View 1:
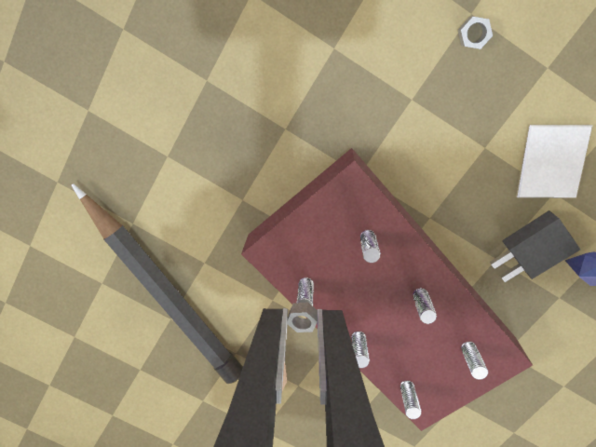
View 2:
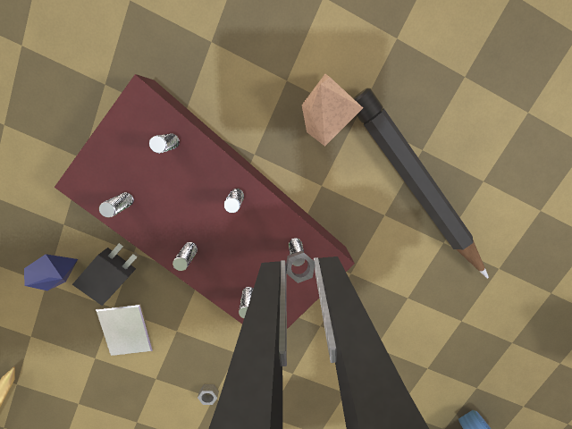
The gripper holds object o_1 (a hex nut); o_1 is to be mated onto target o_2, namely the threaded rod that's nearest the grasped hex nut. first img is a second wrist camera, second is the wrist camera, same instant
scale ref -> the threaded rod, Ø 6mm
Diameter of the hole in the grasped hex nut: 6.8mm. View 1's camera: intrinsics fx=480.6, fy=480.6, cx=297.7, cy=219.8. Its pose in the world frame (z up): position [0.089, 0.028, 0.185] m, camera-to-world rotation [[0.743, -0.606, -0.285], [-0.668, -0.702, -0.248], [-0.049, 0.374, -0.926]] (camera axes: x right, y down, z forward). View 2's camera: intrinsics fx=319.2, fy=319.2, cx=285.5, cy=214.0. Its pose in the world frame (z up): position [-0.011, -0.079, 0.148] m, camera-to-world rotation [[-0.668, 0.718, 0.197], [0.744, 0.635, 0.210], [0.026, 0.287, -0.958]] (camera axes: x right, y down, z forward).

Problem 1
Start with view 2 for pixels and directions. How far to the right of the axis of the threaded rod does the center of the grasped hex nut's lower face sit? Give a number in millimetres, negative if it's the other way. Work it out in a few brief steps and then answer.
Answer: Leading end at [298, 265], threaded rod at [297, 259]
Gap along the axis ≈ 4.4 mm
Pushed straight on, it lands at [298, 260]
Its miss has a component of 0.3 px to the right
Scale that way ≈ 2.6 px/mm
Offset = 0.3 / 2.6 = 0.1 mm
Answer: +0.1

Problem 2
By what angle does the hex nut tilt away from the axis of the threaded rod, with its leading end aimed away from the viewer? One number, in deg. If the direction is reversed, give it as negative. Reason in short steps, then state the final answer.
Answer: Leading end at [298, 265]
10 mm back along its center line: [303, 270]
If it were straight, that would be at [300, 277]
The difference has a component of 6.1 px toward the viewer
At about 2.65 px/mm, that's 6.1 / 2.65 = 2.3 mm
Its tail end leans asin(2.3 / 10) = 13° that way, so its leading end points away from the viewer
Answer: +13
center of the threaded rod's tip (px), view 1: [304, 305]
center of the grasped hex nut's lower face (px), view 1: [303, 311]
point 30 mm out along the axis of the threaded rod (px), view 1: [300, 358]
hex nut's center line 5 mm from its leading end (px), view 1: [301, 322]
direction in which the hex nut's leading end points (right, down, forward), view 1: [0.15, -0.58, 0.80]
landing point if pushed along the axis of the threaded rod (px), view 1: [304, 305]
